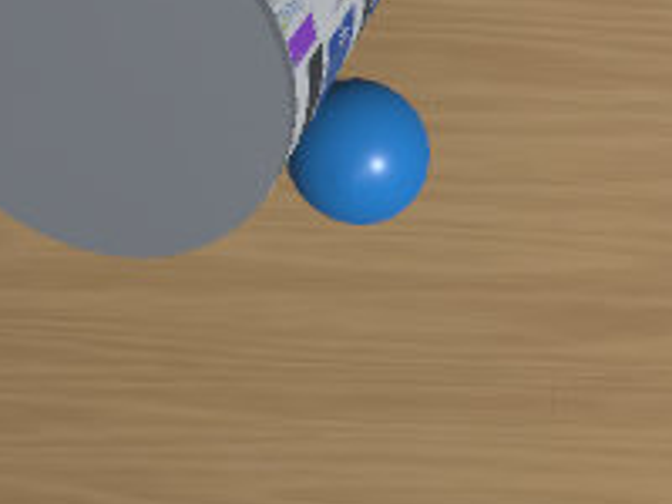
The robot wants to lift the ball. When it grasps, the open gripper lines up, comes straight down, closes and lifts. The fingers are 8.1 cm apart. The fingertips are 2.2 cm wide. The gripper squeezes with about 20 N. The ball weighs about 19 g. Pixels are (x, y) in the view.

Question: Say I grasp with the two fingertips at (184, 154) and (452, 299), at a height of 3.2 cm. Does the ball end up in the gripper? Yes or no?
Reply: No
